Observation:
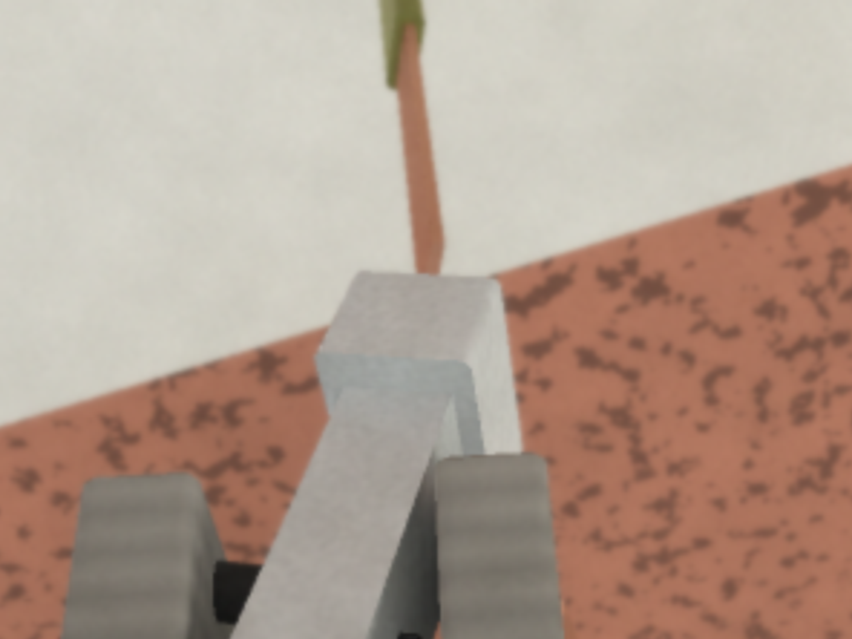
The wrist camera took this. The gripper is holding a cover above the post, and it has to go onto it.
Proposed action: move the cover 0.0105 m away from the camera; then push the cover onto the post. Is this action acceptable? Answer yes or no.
No. Swing the cover's back end 19 deg right, pivoting on its leading end. Roll it 17 deg clockwise, as seen from its back end. Then make that move, and push it straight on.
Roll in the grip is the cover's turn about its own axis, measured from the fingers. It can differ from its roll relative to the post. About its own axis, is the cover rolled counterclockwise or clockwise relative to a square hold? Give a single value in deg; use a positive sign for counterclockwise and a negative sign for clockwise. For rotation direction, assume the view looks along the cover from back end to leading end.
+6
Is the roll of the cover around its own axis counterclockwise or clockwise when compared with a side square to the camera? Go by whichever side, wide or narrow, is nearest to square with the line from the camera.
Counterclockwise
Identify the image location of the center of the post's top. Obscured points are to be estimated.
(432, 278)
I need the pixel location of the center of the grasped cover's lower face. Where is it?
(442, 365)
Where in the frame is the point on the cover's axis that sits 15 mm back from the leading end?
(390, 504)
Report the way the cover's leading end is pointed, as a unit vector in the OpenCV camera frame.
[0.18, -0.65, 0.74]
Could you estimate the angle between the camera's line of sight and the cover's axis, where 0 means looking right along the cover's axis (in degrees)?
44
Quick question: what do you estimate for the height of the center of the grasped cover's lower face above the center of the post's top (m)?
0.0253
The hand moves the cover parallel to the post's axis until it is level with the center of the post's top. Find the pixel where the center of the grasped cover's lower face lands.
(421, 189)
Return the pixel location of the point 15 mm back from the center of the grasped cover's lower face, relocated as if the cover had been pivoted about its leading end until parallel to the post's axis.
(459, 503)
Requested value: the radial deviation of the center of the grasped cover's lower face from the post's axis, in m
0.0105
